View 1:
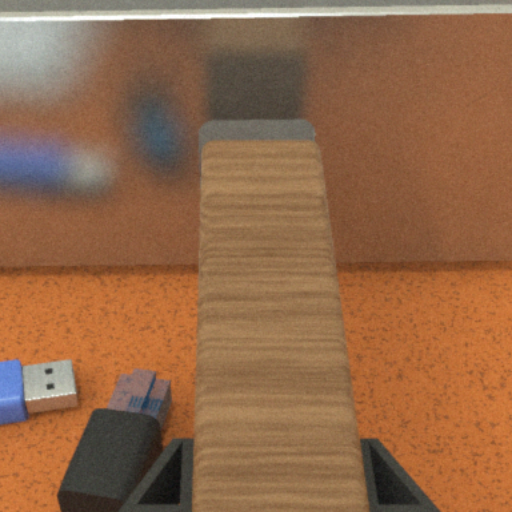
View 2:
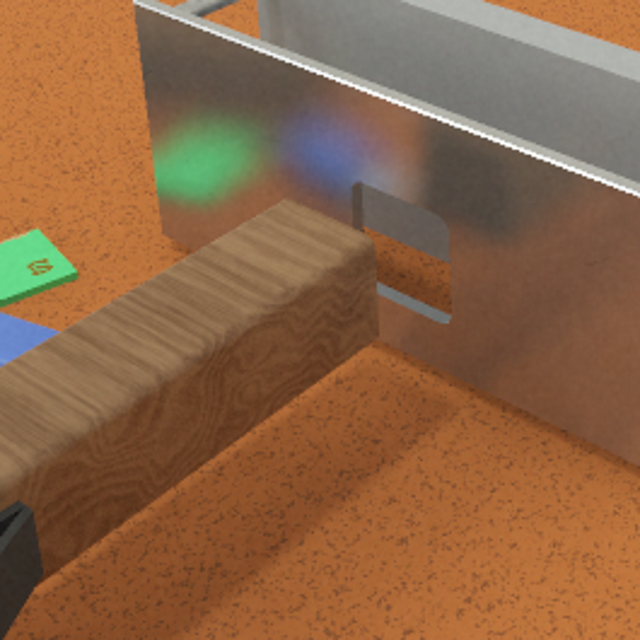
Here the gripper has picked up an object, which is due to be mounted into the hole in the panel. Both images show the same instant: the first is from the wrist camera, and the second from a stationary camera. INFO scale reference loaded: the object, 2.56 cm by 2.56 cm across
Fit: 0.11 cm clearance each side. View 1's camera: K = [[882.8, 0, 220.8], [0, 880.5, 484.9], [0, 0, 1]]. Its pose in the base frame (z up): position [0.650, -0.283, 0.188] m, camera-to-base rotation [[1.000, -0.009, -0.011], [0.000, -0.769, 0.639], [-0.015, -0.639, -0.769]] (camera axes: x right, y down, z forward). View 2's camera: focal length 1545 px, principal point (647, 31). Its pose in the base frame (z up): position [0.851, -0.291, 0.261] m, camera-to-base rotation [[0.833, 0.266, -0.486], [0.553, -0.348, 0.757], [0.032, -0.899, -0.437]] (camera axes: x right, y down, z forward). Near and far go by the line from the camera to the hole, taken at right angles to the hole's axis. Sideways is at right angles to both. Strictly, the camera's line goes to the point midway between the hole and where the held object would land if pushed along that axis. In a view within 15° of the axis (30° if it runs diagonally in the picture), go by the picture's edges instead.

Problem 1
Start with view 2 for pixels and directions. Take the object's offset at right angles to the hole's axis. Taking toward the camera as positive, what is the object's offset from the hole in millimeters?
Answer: 5 mm
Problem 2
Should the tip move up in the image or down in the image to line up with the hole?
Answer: down
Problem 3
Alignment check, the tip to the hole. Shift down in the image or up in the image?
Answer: down
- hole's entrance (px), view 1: (256, 173)
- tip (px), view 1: (259, 193)
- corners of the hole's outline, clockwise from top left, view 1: (197, 120), (316, 119), (308, 221), (201, 223)
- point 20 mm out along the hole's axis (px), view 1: (258, 220)
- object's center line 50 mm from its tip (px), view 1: (266, 341)
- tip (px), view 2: (330, 269)
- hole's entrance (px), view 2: (400, 252)
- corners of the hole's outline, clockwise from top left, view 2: (350, 177), (448, 219), (451, 328), (356, 283)
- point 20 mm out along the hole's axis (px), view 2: (335, 297)
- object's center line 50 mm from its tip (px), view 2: (132, 399)
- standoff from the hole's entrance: 21 mm
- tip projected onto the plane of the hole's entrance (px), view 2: (399, 223)
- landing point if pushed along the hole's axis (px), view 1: (257, 145)
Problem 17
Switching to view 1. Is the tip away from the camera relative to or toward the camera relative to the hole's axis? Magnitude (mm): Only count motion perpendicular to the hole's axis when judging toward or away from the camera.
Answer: toward, 7 mm
